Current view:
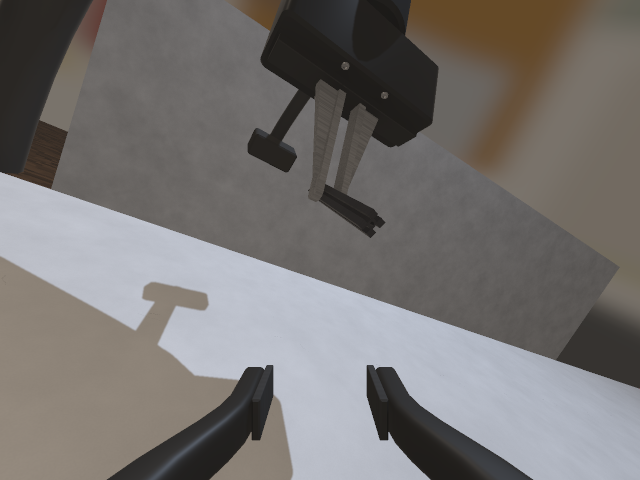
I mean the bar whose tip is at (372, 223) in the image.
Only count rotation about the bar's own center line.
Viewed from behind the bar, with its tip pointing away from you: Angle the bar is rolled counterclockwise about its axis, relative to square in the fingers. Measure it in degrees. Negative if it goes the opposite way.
19
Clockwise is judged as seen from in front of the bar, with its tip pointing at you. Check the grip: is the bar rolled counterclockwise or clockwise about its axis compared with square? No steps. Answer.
clockwise
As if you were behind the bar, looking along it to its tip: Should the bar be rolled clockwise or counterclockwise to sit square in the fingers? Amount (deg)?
clockwise, 19°
